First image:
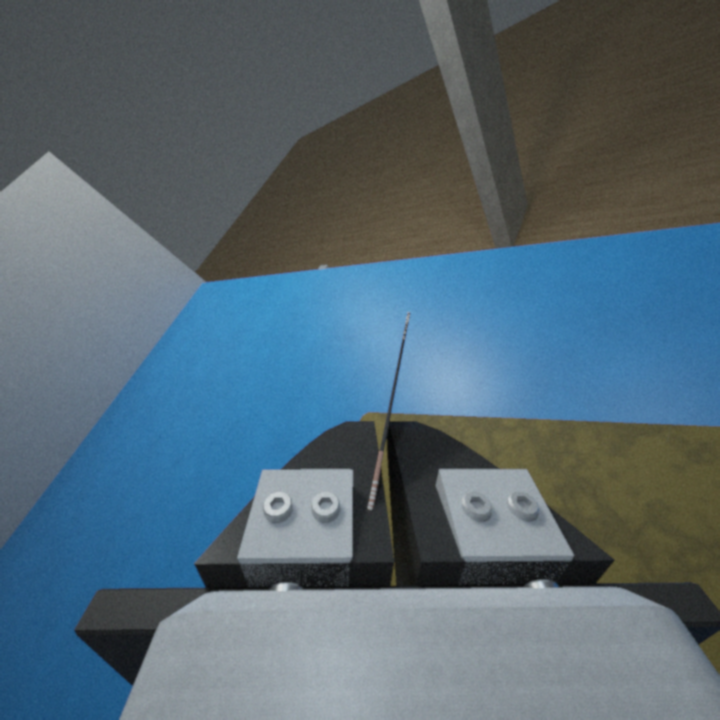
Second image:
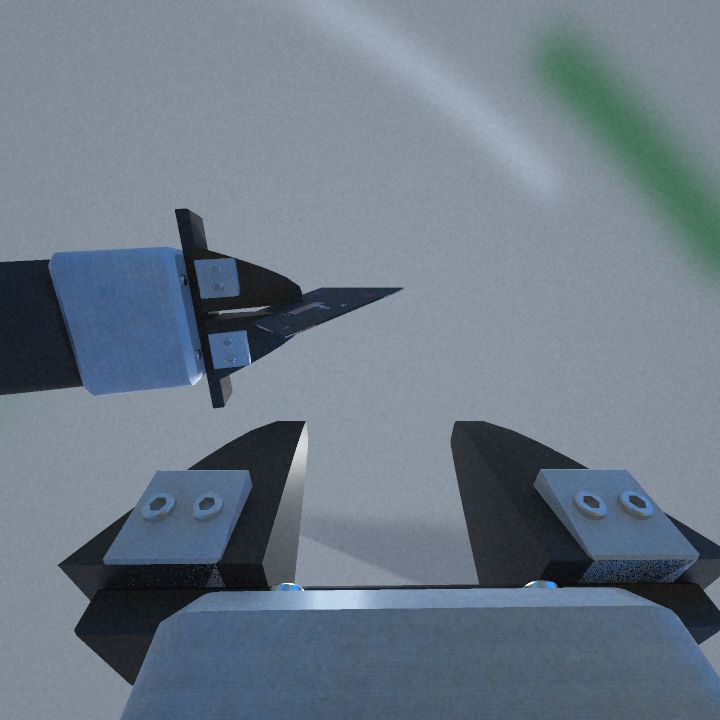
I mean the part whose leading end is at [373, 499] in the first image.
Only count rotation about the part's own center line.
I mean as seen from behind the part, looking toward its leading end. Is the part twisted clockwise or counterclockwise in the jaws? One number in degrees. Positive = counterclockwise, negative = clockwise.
-14
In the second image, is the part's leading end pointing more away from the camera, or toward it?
toward
